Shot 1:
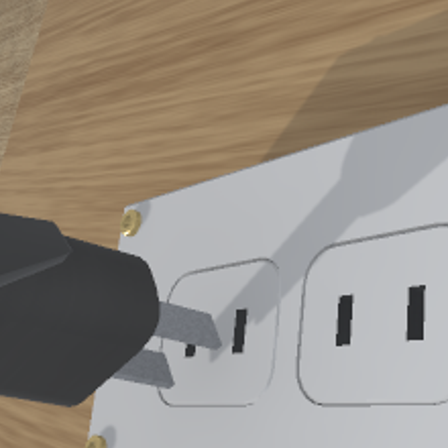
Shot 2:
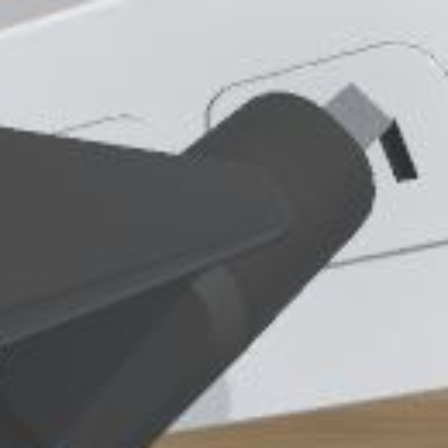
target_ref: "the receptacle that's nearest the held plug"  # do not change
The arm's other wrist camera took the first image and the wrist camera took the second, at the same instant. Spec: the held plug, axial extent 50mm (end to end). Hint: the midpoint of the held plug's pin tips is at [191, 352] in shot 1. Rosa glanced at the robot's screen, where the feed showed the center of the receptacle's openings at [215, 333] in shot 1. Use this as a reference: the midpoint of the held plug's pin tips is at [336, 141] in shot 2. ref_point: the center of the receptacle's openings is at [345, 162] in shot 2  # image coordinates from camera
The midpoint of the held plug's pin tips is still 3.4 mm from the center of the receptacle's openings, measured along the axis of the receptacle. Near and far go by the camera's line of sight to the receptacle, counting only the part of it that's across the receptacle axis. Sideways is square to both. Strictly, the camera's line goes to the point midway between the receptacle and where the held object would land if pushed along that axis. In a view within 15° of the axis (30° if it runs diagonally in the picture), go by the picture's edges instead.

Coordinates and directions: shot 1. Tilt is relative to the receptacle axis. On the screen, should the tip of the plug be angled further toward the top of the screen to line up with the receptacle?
No

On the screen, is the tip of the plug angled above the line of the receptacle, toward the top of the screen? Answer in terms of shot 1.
Yes

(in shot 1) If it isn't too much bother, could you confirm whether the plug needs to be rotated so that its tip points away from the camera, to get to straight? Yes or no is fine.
No

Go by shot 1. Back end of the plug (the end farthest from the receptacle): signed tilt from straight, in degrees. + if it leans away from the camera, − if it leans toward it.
-6°

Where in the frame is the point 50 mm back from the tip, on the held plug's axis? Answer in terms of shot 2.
[101, 355]

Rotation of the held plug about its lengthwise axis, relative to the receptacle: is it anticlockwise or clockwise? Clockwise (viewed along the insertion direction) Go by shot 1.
Anticlockwise

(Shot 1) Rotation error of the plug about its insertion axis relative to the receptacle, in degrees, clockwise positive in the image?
-30

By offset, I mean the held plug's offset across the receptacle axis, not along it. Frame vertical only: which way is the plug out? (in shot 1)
Toward the bottom

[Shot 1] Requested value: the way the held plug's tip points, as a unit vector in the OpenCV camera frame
[0.82, 0.28, 0.50]

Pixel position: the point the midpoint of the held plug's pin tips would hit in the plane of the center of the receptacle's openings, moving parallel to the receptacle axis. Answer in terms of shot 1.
[206, 356]

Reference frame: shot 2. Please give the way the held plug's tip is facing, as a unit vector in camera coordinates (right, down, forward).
[0.46, -0.31, 0.84]

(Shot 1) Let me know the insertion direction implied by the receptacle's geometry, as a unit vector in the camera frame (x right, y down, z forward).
[0.85, 0.33, 0.40]

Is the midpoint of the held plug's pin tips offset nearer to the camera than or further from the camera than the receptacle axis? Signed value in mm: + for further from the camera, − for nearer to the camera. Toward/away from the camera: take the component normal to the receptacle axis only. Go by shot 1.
+0.5

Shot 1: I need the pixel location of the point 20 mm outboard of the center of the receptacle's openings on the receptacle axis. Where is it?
[121, 303]

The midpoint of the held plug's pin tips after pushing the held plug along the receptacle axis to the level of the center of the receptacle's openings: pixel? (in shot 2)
[345, 128]

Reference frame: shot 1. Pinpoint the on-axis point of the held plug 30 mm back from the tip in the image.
[50, 320]
